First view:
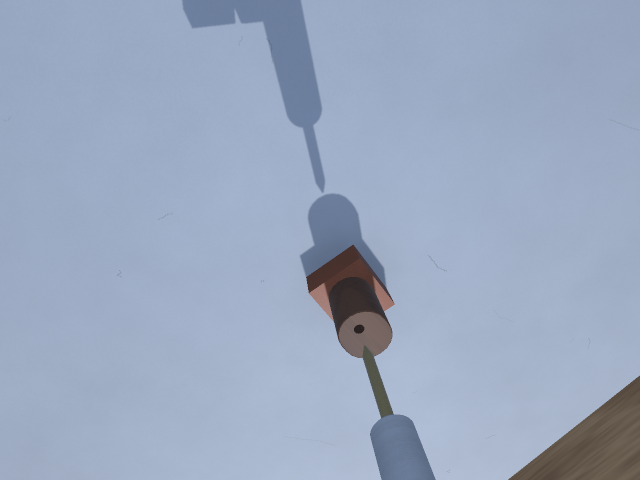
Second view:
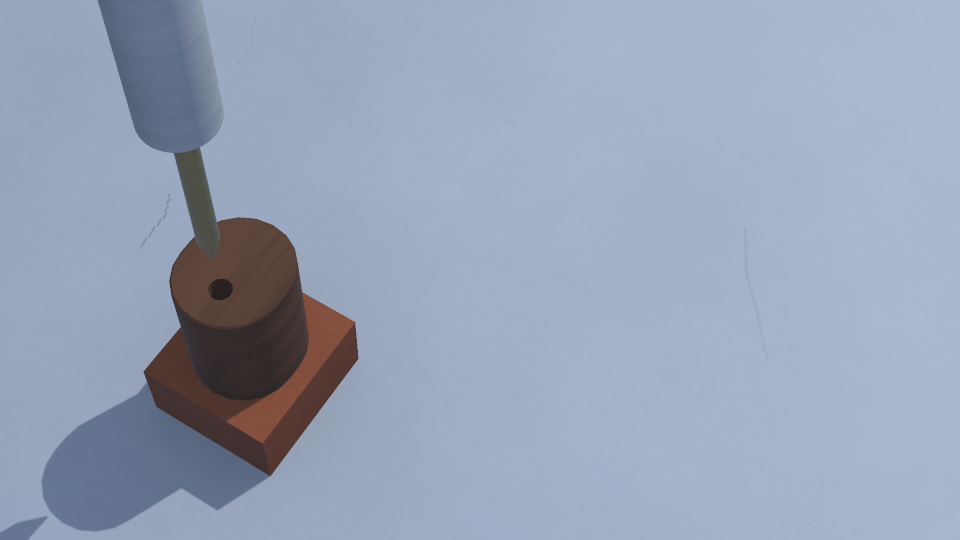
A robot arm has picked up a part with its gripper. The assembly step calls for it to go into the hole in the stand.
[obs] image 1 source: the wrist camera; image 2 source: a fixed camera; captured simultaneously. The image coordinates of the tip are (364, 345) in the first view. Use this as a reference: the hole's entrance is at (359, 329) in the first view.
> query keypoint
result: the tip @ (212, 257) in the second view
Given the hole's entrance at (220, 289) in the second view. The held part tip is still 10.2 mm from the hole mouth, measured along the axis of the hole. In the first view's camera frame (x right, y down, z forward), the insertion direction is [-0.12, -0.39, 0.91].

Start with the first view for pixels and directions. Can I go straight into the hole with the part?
Yes. It's lined up and straight, so push it straight in.
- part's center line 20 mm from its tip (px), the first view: (377, 385)
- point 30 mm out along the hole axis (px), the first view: (377, 385)
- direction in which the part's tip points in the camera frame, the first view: [-0.11, -0.39, 0.91]
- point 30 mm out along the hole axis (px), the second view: (195, 188)
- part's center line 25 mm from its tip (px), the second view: (191, 168)
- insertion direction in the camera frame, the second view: [-0.03, 0.52, 0.85]
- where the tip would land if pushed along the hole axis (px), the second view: (220, 289)
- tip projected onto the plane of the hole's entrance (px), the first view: (358, 329)
